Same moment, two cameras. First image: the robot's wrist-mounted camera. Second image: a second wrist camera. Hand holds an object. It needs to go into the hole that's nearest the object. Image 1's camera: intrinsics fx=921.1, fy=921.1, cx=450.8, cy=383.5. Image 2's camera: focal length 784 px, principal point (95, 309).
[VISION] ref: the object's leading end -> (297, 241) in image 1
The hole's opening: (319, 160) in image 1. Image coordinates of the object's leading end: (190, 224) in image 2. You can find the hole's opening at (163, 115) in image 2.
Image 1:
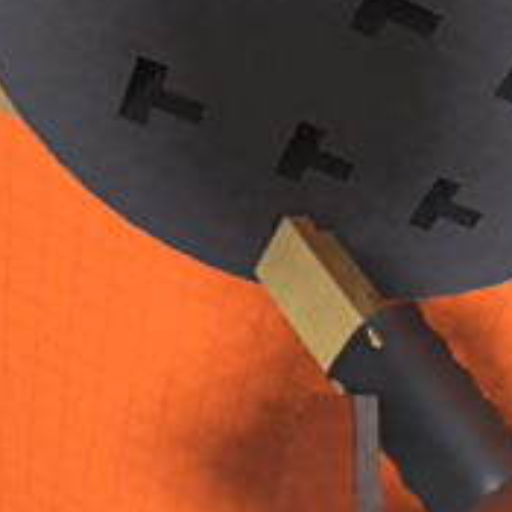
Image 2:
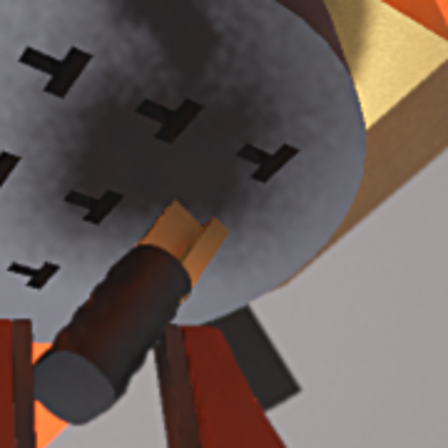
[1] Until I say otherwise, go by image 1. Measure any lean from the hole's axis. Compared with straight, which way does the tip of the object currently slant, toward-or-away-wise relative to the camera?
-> Toward the camera
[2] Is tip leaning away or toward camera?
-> toward
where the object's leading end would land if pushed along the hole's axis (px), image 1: (297, 139)
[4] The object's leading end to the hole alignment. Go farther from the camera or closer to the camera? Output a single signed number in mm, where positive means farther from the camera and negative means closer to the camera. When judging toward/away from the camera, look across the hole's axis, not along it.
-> 3
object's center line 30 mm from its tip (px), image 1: (454, 452)
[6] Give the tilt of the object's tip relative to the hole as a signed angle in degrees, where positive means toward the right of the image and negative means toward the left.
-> -31°
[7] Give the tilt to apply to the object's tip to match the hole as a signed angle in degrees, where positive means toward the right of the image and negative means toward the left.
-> +31°
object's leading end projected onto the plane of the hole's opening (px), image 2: (176, 131)
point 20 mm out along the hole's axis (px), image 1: (321, 269)
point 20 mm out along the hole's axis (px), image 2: (178, 216)
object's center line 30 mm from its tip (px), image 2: (96, 354)
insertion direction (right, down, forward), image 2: [-0.05, -0.83, 0.55]
